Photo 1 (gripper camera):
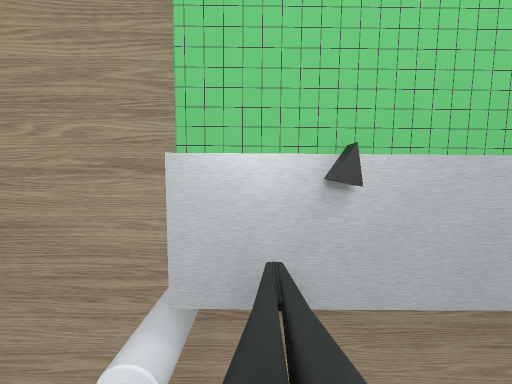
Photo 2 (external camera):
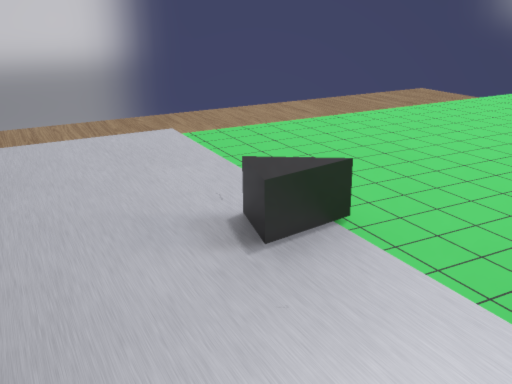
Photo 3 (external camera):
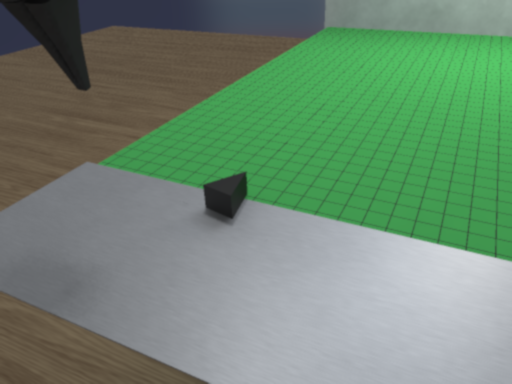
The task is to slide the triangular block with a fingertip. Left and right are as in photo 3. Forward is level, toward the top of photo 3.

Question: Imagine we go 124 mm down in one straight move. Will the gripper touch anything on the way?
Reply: No.
